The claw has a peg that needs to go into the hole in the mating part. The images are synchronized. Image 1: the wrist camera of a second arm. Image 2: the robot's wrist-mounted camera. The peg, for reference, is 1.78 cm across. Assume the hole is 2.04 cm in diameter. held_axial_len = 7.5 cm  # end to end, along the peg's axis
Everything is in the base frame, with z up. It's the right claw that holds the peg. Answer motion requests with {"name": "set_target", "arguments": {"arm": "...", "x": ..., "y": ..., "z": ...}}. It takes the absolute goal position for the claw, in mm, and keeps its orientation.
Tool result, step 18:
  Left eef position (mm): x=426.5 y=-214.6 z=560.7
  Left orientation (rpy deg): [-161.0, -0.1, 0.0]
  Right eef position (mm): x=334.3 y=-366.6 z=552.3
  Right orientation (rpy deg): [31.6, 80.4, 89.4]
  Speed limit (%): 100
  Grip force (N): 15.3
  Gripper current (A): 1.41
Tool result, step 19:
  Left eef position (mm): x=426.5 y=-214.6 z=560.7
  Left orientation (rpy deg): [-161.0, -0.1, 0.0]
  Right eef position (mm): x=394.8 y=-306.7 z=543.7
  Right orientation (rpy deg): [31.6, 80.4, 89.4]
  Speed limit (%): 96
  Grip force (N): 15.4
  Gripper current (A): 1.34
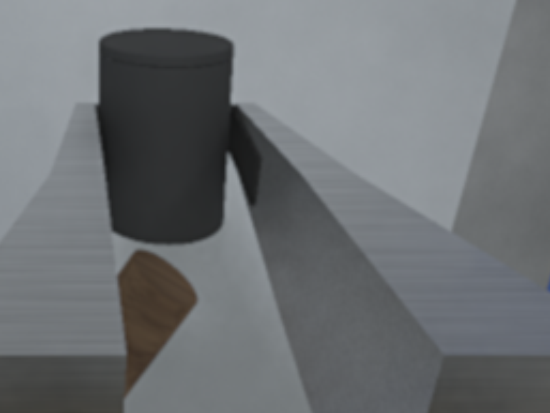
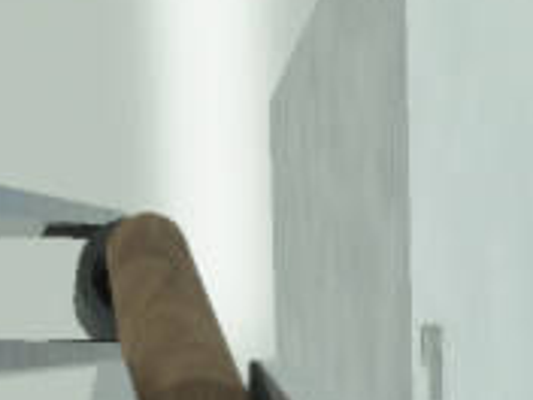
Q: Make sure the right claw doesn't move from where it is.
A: {"name": "set_target", "arguments": {"arm": "right", "x": 394.8, "y": -306.7, "z": 543.7}}
